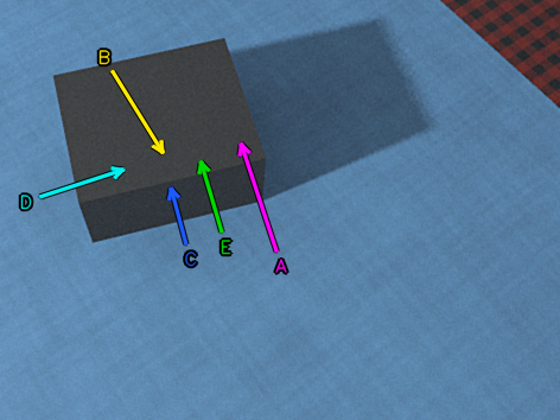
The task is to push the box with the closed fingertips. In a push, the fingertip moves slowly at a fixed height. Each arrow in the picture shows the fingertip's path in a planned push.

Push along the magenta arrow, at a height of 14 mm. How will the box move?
It slides, and turns counterclockwise by about 30° (seen from above).
